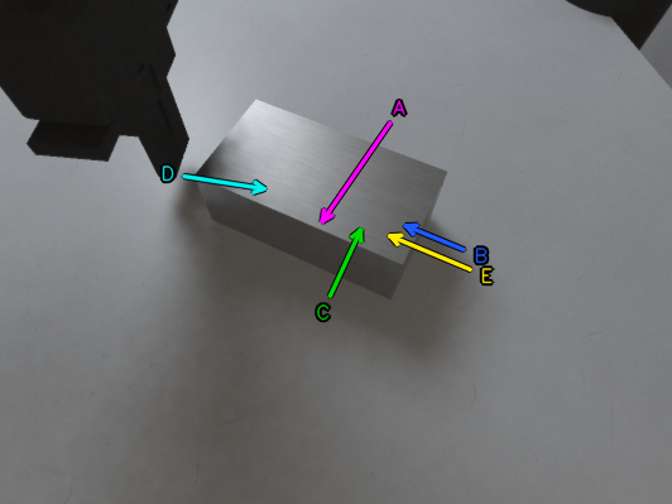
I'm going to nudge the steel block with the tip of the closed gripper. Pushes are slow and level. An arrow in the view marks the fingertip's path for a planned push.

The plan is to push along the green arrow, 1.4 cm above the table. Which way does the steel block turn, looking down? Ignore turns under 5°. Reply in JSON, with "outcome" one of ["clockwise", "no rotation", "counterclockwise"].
{"outcome": "counterclockwise"}

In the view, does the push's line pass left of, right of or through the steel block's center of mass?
Right of it

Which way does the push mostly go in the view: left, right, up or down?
up

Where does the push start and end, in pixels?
From (330, 296) to (360, 230)
